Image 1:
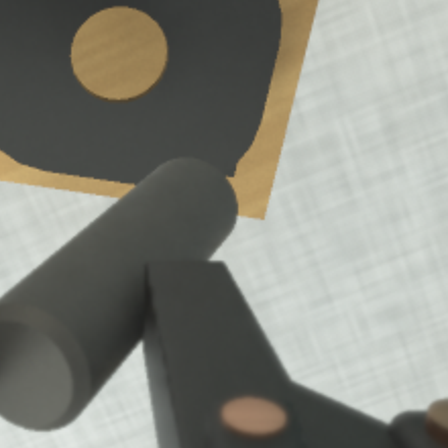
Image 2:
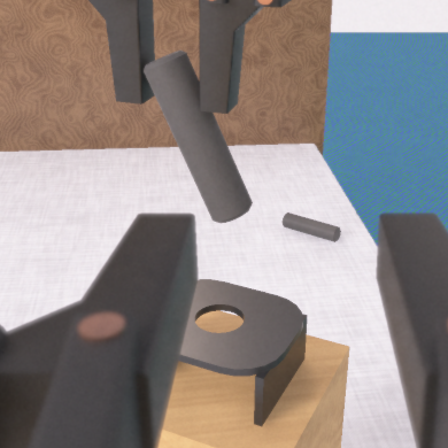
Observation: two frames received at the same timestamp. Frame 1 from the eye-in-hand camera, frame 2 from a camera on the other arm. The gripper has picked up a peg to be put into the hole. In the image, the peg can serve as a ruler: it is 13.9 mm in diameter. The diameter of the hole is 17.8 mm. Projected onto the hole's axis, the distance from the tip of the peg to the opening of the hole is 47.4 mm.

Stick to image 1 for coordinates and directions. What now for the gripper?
Tilt the peg's rear end 25 degrees to the right, pivoting on its tip. Move the peg 8.0 mm to the left and 10.6 mm toward the top of the picture. Then push it straight in.
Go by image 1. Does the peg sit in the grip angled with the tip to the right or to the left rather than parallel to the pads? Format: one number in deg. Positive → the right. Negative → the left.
+25
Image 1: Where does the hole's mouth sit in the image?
[119, 55]
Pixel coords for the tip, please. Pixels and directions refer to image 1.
[192, 202]
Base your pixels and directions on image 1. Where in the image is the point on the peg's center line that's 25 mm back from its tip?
[127, 266]
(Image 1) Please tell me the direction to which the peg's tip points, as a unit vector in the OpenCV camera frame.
[0.43, -0.31, 0.85]
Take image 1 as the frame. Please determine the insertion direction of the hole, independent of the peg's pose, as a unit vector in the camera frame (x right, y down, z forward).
[0.00, -0.36, 0.93]
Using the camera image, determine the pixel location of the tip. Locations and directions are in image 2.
[233, 214]
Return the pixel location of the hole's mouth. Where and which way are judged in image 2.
[219, 318]
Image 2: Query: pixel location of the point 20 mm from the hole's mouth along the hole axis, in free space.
[219, 269]
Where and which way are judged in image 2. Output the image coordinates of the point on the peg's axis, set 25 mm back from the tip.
[201, 143]
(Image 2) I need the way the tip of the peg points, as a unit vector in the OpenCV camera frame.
[0.38, 0.89, 0.26]
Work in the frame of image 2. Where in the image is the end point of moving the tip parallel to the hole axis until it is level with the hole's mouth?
[232, 338]
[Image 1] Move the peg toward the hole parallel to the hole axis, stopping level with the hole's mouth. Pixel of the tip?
[161, 111]
